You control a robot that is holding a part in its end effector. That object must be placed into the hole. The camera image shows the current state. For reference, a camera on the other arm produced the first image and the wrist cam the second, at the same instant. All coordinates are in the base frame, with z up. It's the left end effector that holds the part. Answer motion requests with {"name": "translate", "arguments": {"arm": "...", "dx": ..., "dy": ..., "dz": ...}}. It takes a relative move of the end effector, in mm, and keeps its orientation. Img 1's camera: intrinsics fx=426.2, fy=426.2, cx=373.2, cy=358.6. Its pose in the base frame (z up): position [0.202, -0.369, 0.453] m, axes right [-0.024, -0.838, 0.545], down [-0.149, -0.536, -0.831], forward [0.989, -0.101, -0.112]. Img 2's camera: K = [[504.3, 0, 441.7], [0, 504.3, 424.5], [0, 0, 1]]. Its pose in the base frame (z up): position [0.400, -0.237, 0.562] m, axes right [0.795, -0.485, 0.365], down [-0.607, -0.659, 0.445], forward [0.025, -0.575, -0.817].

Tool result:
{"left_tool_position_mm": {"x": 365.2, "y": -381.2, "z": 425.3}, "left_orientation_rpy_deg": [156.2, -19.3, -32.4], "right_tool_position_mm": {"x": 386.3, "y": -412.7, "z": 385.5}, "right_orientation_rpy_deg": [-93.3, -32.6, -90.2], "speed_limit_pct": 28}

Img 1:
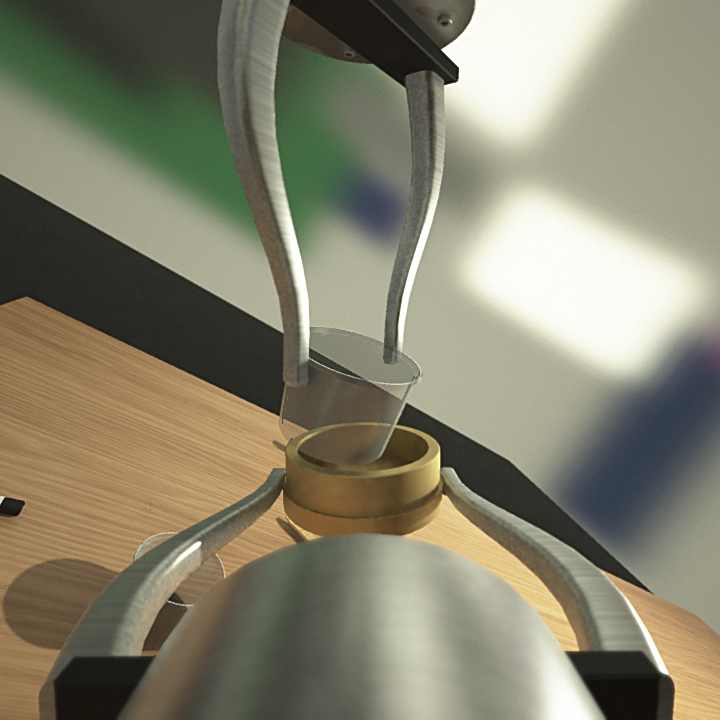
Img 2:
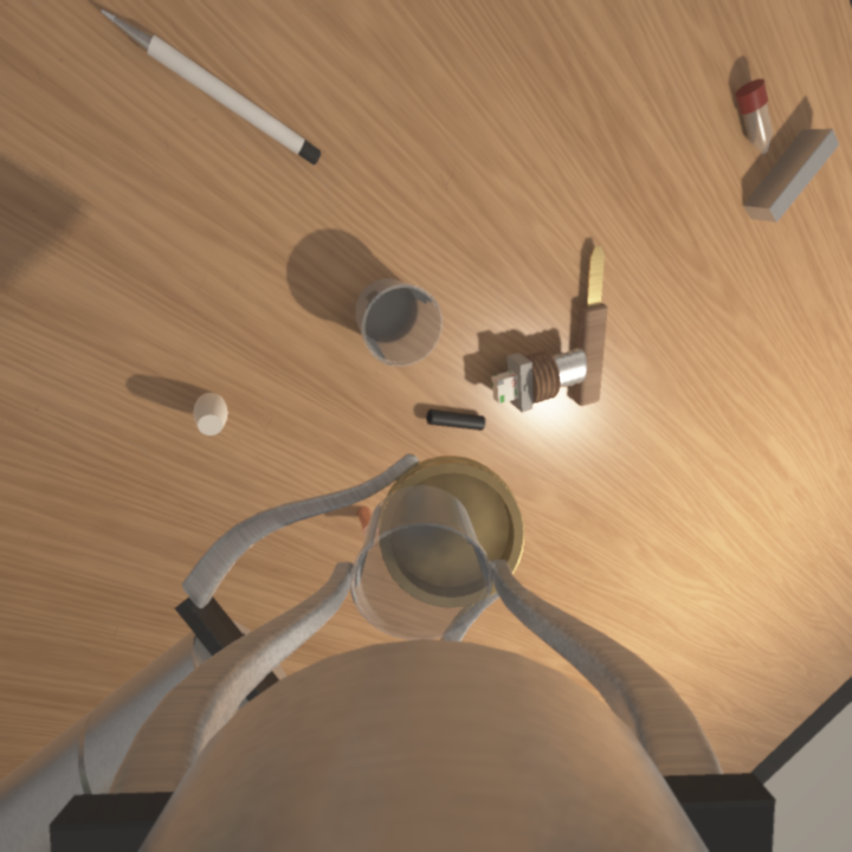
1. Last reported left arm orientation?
[156.2, -19.3, -32.4]
